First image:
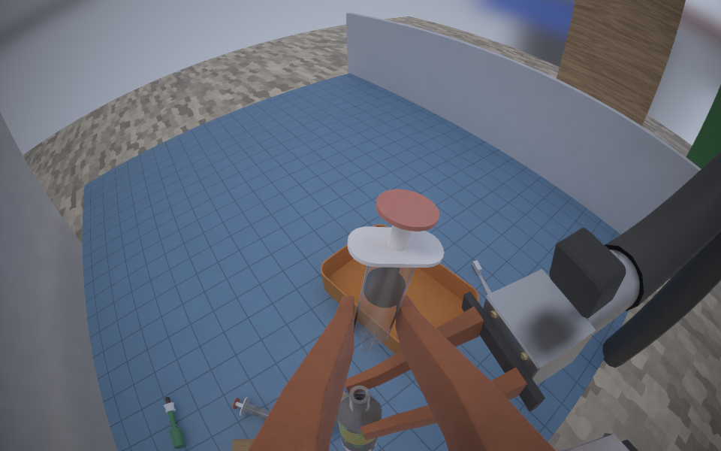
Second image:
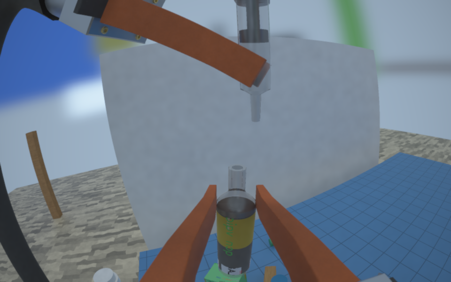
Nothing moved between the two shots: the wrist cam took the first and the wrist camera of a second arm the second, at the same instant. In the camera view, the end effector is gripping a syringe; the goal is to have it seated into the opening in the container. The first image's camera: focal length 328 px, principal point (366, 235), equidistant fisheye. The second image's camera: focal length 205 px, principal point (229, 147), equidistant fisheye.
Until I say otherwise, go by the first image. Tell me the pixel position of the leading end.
(365, 349)

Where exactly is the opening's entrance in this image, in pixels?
(359, 394)

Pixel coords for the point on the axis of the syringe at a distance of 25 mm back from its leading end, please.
(374, 318)

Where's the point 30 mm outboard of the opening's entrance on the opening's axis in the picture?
(359, 368)

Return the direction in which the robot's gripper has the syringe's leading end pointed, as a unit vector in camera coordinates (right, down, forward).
[-0.16, 0.76, 0.63]

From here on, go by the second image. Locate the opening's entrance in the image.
(237, 167)

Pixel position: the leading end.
(255, 120)

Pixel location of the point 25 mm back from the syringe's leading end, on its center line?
(255, 74)

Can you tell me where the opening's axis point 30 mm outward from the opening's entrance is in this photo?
(238, 118)

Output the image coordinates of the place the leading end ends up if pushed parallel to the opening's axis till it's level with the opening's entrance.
(253, 171)

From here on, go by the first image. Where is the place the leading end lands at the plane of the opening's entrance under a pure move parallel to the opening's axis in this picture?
(364, 377)

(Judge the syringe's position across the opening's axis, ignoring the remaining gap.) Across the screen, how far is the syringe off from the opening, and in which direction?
2.2 mm to the right

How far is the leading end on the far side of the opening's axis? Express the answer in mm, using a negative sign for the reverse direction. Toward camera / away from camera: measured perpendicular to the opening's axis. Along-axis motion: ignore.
+10.3

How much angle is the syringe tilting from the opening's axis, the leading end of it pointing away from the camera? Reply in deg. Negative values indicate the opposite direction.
+1

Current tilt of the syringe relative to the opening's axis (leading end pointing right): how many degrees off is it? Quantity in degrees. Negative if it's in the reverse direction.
-8

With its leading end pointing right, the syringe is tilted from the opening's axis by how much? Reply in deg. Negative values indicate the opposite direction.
-8
